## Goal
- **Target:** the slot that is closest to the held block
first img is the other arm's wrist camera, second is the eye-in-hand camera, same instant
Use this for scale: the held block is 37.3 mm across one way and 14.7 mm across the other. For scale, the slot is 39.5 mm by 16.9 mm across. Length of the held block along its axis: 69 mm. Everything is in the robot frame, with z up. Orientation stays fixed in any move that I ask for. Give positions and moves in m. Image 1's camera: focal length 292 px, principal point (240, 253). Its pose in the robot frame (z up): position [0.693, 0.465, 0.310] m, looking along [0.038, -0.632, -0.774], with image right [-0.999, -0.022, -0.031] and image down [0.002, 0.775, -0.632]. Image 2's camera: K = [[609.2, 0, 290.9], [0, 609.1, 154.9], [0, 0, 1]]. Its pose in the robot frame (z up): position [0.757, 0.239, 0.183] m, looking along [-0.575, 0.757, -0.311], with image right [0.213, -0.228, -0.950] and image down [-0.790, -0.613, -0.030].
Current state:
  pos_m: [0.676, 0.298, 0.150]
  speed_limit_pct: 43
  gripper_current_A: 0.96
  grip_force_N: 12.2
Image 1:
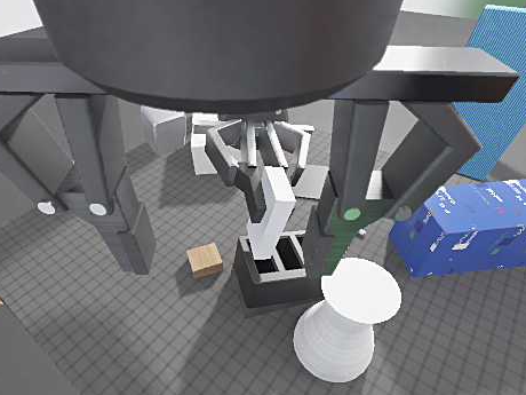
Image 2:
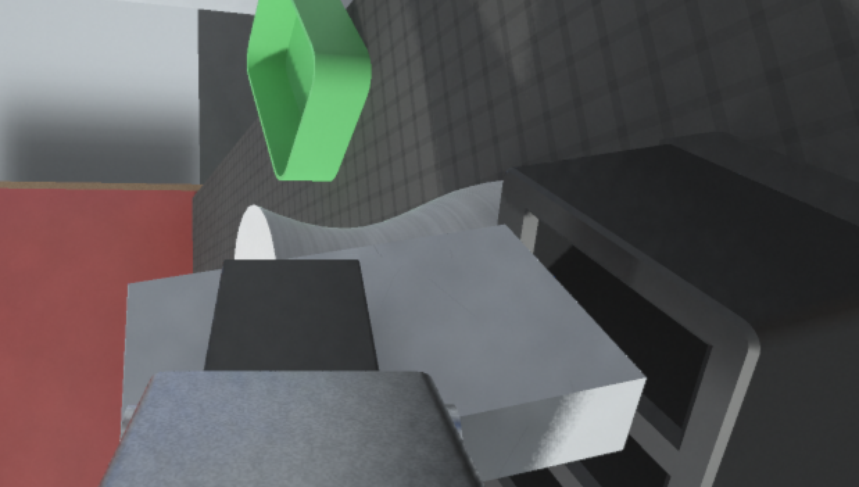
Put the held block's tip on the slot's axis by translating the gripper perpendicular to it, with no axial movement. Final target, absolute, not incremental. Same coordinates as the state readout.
[0.670, 0.302, 0.149]
